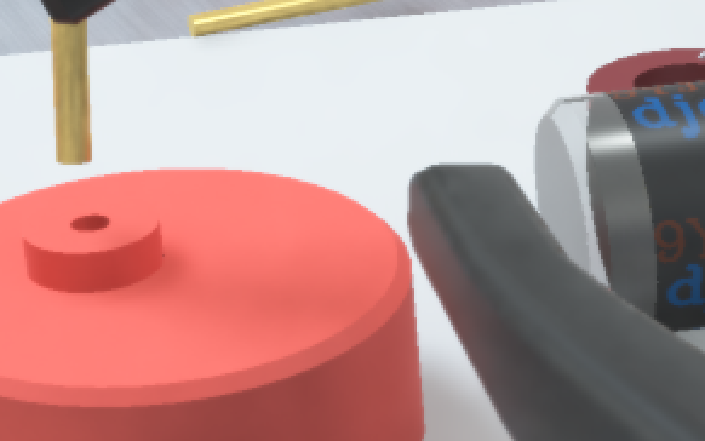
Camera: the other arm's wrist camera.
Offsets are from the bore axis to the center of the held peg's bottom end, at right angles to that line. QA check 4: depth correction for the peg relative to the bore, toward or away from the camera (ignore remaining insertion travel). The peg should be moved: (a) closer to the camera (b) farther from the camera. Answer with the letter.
b
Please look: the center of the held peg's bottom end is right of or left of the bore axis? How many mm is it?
1.0 mm left
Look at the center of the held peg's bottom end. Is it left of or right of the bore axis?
left
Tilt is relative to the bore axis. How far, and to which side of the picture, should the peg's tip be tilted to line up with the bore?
4.2° to the right
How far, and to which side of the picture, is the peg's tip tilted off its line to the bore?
4.2° to the left
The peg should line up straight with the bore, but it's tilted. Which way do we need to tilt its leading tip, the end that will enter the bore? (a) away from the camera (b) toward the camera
a
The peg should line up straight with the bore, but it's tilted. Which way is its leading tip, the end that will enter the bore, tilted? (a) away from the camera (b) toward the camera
b
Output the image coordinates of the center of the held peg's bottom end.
(74, 160)
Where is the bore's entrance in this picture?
(90, 223)
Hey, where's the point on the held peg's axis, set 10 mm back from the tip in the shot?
(70, 75)
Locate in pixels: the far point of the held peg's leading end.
(73, 156)
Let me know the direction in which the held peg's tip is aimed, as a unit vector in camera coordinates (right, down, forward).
[0.04, 1.00, 0.06]
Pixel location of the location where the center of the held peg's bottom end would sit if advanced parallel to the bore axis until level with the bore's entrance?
(82, 229)
